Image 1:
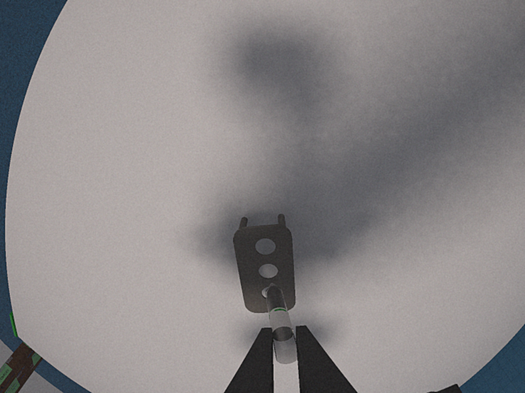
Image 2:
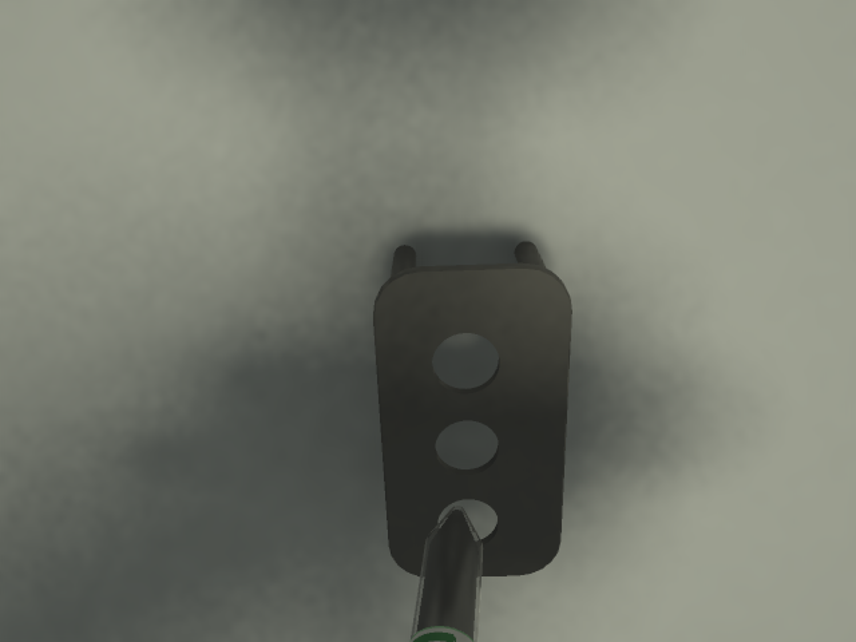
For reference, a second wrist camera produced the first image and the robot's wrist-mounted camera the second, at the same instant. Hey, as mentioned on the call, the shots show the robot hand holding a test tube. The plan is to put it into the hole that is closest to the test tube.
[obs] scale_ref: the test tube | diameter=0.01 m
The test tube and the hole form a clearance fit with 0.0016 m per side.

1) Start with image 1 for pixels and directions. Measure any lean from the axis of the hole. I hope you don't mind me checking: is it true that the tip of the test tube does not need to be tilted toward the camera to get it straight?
No
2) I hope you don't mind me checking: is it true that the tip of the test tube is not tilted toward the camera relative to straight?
Yes
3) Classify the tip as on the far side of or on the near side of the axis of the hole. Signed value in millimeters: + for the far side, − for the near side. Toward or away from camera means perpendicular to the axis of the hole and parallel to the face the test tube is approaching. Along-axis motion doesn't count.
-2.3
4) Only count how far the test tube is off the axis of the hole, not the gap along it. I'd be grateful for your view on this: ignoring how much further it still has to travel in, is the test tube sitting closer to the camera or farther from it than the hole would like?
closer
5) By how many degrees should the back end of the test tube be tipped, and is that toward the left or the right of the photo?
6°, toward the left.
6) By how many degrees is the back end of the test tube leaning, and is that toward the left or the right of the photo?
6°, toward the right.
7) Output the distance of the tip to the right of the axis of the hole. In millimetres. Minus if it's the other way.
2.4
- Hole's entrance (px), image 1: (268, 271)
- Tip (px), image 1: (272, 284)
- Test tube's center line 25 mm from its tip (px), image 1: (277, 309)
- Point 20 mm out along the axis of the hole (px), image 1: (268, 290)
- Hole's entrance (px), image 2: (467, 448)
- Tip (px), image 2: (457, 510)
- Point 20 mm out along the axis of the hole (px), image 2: (472, 510)
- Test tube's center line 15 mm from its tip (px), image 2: (451, 573)
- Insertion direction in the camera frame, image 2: [0.00, -0.38, 0.92]
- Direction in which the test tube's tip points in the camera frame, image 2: [0.11, -0.45, 0.89]
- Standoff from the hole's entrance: 17.4 mm
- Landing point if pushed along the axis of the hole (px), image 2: (454, 457)
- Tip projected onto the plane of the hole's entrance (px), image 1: (271, 269)
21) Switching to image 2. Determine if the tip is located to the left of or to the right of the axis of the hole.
Left
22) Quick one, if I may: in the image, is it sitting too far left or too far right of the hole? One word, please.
left
